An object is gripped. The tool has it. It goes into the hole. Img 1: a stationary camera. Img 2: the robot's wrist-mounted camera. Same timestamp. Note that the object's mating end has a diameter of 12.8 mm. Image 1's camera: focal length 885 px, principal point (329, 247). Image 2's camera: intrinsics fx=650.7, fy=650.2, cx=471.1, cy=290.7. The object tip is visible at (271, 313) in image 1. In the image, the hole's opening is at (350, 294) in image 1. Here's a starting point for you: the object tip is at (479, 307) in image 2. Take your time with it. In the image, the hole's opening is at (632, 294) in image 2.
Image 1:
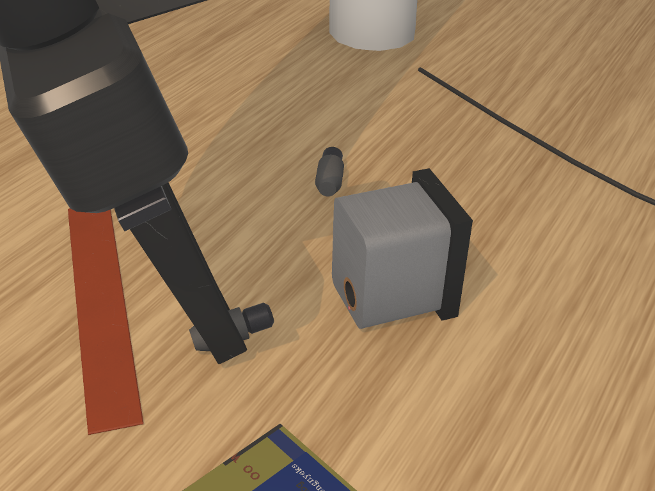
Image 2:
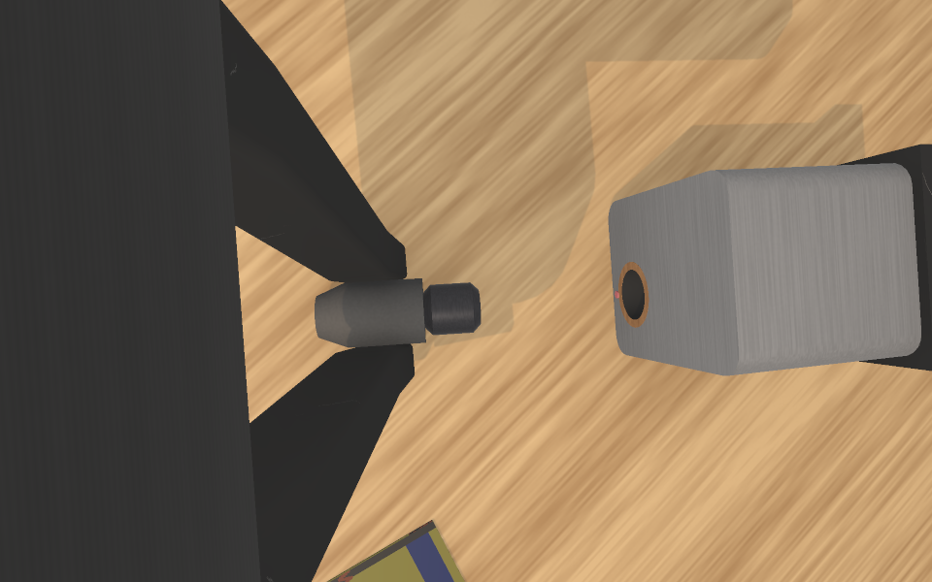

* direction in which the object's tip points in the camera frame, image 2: [1.00, -0.06, 0.06]
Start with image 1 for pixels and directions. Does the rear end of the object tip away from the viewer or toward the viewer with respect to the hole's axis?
away
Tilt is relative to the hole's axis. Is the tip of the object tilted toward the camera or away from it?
toward
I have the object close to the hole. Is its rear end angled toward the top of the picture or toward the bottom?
Bottom
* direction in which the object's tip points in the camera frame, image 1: [0.93, -0.31, 0.18]
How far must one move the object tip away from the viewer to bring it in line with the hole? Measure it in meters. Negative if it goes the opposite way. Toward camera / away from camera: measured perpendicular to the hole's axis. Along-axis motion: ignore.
0.000
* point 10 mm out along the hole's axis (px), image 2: (597, 297)
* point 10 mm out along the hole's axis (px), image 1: (331, 298)
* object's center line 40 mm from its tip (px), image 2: (319, 316)
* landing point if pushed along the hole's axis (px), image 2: (631, 294)
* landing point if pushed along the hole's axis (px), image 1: (350, 295)
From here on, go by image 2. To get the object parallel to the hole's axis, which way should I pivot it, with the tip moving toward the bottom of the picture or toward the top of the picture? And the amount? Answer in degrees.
up, 1°
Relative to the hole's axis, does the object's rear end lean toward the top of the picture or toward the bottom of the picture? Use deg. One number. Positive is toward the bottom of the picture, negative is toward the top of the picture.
-1
